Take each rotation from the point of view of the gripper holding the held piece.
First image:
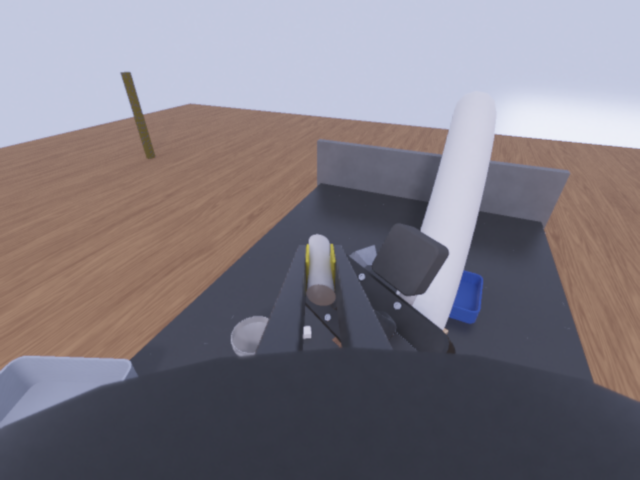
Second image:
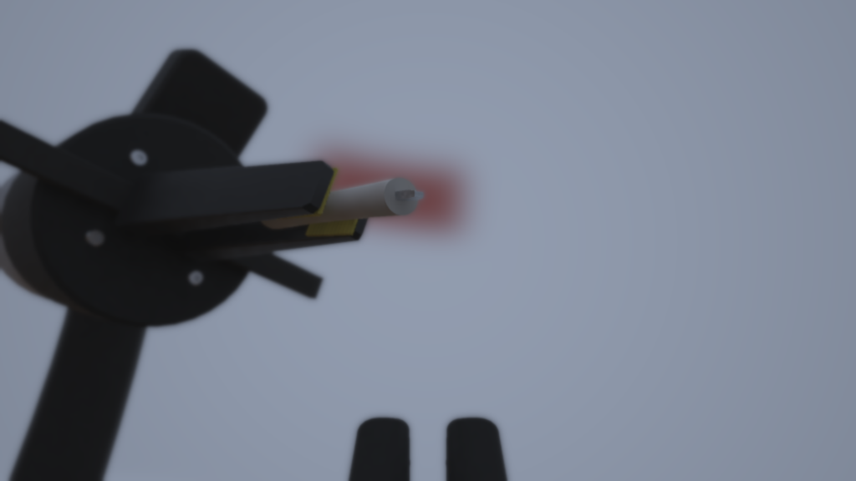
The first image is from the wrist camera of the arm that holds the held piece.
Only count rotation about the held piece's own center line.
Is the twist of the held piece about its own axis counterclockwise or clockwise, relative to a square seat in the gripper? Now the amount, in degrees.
clockwise, 25°

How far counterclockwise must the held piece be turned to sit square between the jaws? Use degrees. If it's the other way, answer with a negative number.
25
